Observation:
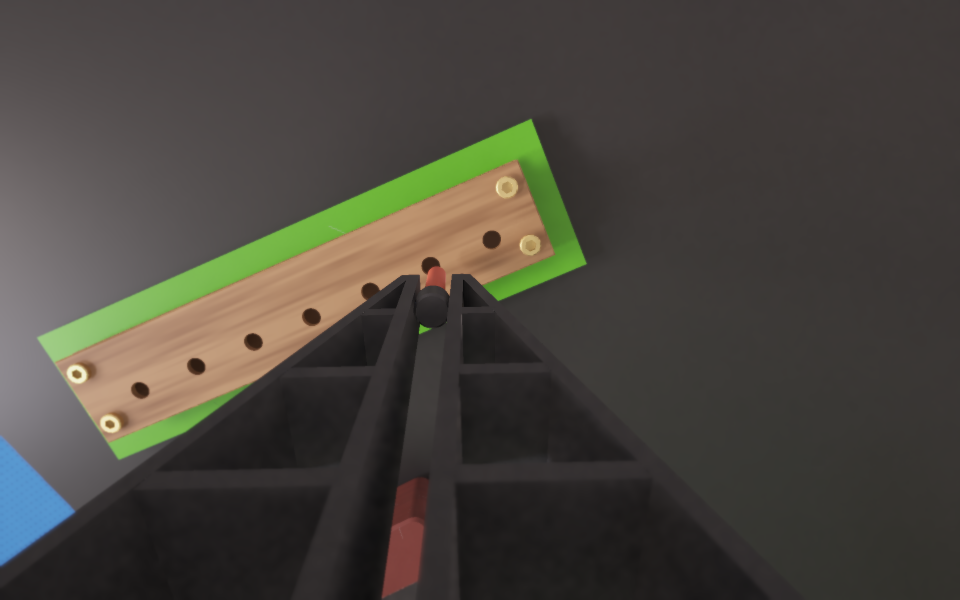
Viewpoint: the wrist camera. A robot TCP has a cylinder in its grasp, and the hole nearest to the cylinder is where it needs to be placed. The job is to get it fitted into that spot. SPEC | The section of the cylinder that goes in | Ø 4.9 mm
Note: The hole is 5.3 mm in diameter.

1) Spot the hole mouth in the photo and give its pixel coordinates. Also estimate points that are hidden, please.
(430,266)

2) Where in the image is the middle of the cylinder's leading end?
(436,275)

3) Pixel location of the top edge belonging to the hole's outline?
(430,256)

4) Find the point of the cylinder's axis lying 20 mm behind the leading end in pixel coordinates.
(434,293)

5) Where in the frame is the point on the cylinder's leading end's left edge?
(427,275)

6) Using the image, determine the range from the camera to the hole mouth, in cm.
15.3 cm

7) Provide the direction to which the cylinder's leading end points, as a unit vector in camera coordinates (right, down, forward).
[-0.05, -0.25, 0.97]

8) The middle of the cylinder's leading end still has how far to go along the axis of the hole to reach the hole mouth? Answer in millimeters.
Unclear when looking along the axis: about 0 to 16 mm. A side view would settle it.

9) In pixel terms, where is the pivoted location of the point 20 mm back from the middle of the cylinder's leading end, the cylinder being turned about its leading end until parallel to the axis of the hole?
(432,293)

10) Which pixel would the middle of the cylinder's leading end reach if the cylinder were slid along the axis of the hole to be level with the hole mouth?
(438,270)

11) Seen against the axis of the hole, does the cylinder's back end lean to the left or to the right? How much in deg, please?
1° right

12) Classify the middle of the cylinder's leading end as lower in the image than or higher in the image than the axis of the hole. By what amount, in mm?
1.3 mm lower

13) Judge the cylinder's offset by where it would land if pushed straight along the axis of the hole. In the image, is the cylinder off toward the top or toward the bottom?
Bottom
